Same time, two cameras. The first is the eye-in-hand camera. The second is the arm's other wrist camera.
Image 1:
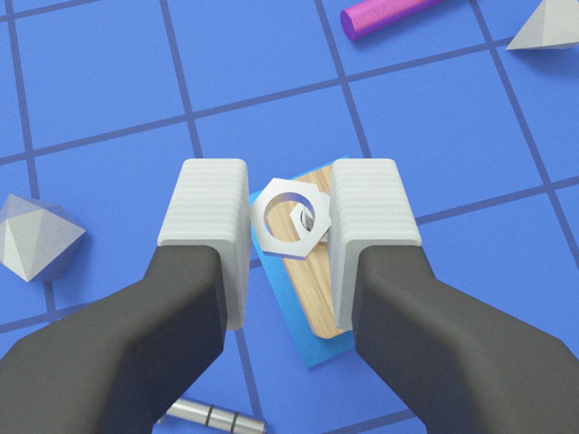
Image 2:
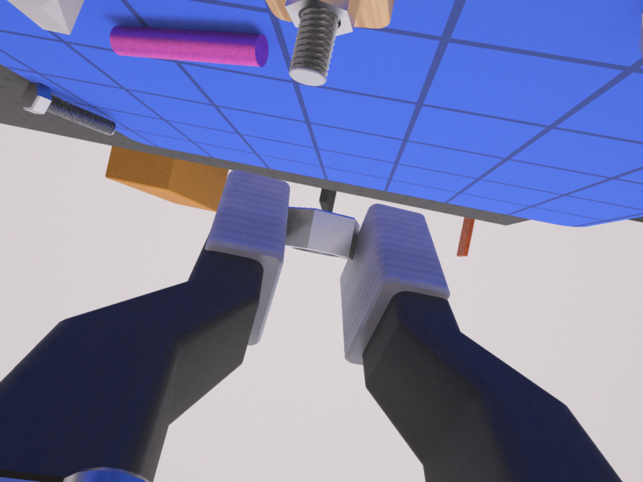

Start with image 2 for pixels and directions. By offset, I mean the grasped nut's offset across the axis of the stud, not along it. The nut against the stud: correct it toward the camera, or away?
away
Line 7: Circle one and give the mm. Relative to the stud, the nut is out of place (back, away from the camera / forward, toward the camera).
Forward, toward the camera, 10.0 mm
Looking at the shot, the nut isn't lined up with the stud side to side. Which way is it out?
Right
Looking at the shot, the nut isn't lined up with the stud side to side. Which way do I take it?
Left
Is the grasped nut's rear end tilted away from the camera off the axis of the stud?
no
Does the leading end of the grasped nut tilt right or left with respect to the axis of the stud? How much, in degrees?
left, 0.8 deg
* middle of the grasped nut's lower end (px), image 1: [289, 224]
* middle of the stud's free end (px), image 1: [319, 205]
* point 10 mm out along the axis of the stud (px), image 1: [322, 194]
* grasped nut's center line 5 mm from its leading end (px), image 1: [289, 218]
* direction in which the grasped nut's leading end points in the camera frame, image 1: [0.01, 0.20, 0.98]
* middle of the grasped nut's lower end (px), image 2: [323, 215]
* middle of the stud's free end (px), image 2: [307, 78]
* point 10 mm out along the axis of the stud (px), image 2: [296, 125]
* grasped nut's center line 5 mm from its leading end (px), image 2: [318, 242]
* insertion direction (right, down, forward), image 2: [0.21, -0.98, 0.03]
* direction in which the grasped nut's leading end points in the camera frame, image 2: [0.19, -0.98, 0.06]
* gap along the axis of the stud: 27.6 mm
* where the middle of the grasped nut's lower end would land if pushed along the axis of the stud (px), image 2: [354, 67]
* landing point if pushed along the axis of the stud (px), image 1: [289, 249]
